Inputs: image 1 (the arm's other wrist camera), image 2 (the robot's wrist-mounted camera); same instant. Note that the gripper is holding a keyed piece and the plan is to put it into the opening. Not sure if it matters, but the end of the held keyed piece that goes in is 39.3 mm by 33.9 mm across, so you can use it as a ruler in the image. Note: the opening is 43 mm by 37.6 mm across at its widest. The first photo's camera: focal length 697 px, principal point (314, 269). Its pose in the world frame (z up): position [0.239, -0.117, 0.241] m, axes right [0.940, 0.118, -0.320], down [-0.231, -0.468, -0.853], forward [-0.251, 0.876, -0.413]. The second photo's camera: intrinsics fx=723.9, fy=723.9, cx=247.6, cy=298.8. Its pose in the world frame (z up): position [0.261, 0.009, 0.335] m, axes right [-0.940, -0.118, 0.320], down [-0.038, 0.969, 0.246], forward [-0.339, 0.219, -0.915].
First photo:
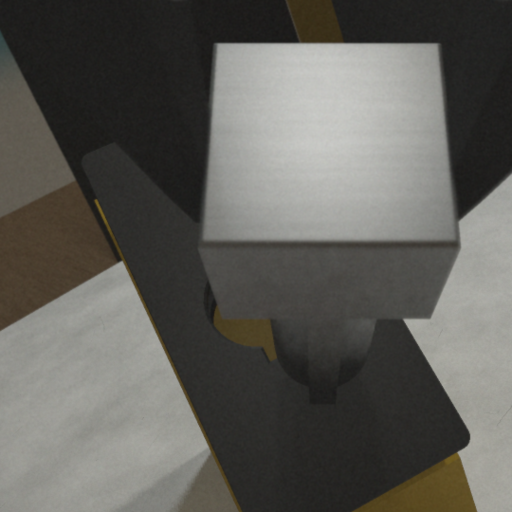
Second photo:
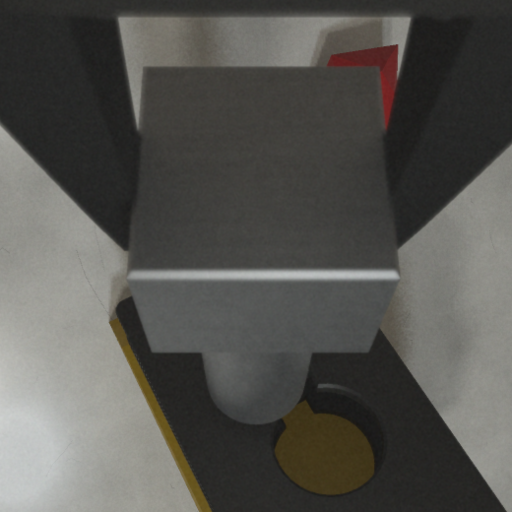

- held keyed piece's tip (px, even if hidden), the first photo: (322, 343)
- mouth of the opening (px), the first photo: (256, 297)
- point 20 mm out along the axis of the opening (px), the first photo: (253, 279)
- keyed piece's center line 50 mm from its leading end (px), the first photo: (323, 288)
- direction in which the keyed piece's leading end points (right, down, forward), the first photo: [0.00, 0.42, 0.91]
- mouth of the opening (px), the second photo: (328, 438)
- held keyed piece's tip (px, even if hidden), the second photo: (255, 377)
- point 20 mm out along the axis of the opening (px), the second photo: (332, 418)
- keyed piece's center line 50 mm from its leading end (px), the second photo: (257, 320)
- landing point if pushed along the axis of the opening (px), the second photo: (256, 385)
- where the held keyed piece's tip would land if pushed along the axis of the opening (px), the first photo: (321, 348)
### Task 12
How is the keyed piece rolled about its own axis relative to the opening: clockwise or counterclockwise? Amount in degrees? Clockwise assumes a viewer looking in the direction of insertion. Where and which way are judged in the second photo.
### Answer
clockwise, 28°
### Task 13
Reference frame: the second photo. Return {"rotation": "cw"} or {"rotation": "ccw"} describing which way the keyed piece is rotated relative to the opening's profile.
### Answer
{"rotation": "cw"}
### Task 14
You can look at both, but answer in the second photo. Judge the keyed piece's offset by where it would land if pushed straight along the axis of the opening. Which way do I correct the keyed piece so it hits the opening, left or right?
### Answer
right
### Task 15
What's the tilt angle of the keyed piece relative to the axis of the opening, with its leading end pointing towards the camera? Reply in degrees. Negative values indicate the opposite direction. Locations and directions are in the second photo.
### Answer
-4
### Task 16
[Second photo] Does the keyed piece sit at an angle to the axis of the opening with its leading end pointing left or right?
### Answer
left
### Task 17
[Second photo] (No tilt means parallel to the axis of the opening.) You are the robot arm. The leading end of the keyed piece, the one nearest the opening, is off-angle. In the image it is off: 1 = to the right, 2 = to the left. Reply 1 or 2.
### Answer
2
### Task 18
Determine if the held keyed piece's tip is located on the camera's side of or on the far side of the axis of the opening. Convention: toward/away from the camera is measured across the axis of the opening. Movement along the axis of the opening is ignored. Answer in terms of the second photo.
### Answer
far side
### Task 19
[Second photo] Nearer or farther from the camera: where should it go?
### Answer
nearer
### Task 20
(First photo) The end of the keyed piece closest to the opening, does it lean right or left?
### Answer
It leans right.
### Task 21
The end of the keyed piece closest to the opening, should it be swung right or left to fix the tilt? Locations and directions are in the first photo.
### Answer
It should be swung left.
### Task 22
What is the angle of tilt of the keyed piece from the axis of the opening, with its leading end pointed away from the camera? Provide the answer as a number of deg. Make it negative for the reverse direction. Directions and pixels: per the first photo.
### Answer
-4
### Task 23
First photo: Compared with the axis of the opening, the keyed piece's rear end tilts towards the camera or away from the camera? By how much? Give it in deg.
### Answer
away, 4°
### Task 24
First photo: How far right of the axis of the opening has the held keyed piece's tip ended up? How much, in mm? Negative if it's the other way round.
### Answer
+24.1
